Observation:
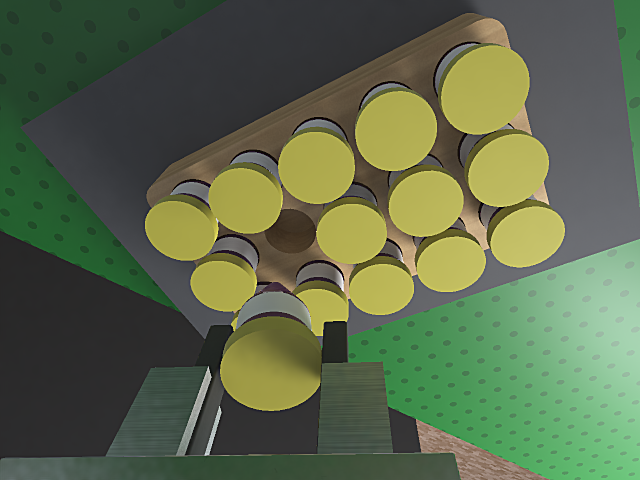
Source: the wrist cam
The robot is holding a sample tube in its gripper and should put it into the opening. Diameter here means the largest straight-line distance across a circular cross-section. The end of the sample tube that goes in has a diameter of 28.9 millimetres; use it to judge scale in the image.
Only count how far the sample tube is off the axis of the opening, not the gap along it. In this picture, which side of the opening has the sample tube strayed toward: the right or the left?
It has strayed toward the left.
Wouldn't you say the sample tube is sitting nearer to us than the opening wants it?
Yes
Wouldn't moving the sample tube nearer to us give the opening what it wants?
No
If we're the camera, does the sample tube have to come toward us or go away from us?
away from us
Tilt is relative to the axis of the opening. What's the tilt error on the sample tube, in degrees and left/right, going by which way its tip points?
5° left
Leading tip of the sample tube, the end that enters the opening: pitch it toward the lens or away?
Toward the lens
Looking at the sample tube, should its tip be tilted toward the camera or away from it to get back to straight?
toward
